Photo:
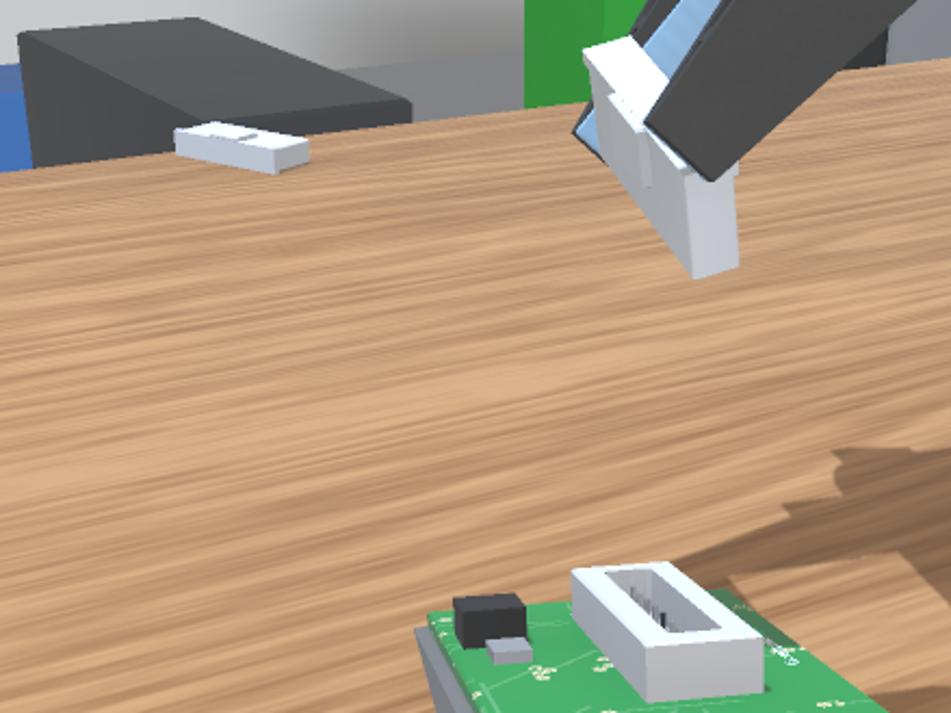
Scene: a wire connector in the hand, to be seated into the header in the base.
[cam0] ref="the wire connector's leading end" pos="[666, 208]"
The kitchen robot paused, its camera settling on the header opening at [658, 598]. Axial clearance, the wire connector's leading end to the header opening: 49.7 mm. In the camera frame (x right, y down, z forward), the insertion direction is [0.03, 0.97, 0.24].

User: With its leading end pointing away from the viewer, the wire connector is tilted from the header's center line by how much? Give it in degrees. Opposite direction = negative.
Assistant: 31

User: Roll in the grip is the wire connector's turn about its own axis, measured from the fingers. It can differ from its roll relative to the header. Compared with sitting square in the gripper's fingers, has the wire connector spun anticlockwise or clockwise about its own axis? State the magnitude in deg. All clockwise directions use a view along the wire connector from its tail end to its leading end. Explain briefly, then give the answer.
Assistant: Across its leading end, its midline runs from [644, 215] to [689, 201]
Square in the fingers, that would run from [643, 215] to [689, 202]
So it's rolled about 2° anticlockwise
Answer: Anticlockwise, 2°

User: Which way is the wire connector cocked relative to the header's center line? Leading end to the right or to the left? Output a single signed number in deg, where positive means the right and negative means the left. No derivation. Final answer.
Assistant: 4

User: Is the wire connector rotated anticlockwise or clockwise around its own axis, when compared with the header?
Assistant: Anticlockwise

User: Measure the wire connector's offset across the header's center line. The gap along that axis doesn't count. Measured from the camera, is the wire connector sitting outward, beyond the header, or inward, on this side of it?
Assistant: Outward

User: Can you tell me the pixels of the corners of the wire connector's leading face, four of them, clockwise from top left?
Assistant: [598, 155], [642, 142], [741, 267], [694, 282]

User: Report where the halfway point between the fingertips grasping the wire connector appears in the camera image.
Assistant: [636, 155]

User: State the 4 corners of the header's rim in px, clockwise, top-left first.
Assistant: [602, 571], [650, 568], [723, 628], [668, 633]

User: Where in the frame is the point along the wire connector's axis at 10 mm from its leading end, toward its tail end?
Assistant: [660, 143]

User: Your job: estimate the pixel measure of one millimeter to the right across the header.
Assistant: 7.6

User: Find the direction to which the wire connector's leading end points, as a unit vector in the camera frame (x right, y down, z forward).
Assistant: [0.13, 0.70, 0.70]

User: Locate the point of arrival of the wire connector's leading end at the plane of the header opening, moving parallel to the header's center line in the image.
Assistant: [673, 563]
